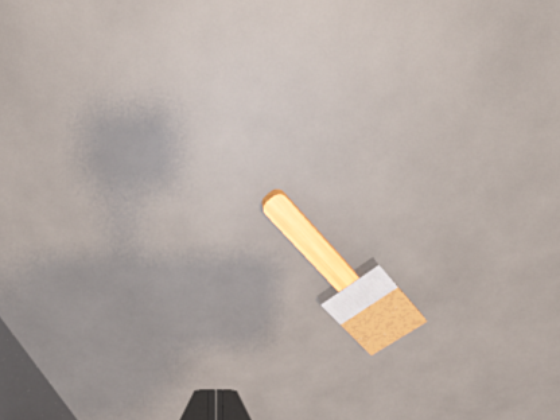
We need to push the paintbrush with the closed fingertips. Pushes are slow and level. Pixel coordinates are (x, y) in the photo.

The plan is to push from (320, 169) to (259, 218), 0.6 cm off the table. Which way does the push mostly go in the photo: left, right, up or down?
left

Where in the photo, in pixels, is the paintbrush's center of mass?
(350, 285)

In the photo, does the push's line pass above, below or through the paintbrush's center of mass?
Above it

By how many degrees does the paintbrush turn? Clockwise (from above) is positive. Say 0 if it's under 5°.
-15
